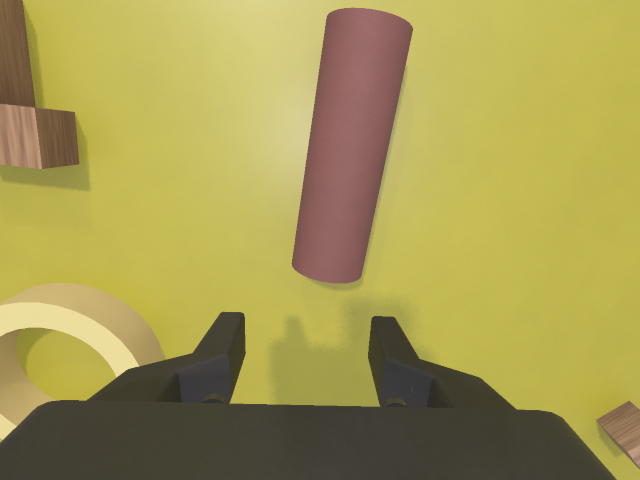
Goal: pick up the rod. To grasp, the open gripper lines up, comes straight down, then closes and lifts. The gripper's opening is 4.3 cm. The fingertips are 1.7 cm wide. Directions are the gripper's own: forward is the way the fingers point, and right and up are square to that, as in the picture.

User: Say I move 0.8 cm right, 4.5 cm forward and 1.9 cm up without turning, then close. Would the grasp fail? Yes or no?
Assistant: Yes

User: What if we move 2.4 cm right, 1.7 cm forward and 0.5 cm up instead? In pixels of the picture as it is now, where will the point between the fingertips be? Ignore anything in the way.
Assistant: (369, 303)

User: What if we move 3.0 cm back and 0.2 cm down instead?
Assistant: (305, 407)

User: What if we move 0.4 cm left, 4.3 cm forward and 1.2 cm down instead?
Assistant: (299, 306)

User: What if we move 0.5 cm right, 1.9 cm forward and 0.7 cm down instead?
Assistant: (319, 325)

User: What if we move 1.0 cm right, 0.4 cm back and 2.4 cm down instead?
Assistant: (332, 403)

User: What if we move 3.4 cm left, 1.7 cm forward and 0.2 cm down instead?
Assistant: (221, 315)

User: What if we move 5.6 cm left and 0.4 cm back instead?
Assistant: (138, 339)

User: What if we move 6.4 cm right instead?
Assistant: (491, 341)
